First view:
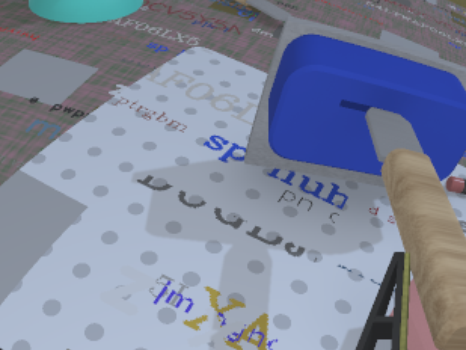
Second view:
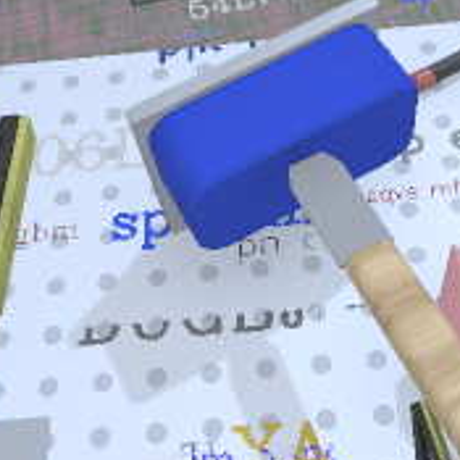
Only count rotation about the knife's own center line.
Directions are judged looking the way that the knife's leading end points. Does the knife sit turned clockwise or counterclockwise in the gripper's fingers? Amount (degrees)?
clockwise, 25 degrees

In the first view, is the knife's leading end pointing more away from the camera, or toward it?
away

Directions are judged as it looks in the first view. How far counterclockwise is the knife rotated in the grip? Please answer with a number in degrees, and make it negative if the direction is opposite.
-25

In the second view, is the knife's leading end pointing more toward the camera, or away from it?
away
